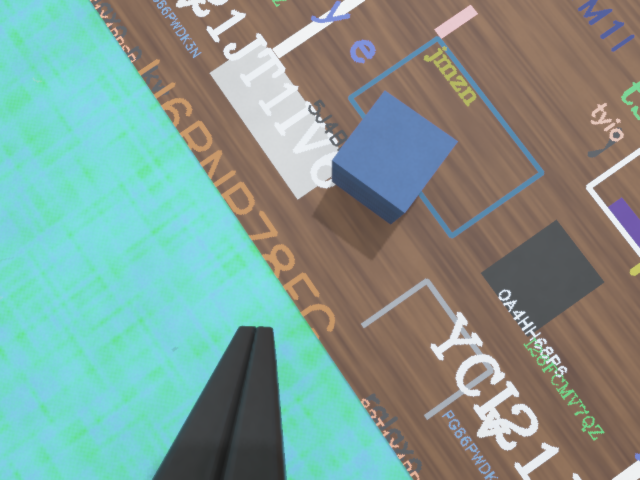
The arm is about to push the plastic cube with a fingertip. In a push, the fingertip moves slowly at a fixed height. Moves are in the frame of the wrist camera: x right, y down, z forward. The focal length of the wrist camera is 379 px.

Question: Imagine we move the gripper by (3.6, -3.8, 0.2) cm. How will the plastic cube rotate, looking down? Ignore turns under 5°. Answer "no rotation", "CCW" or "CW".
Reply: CCW
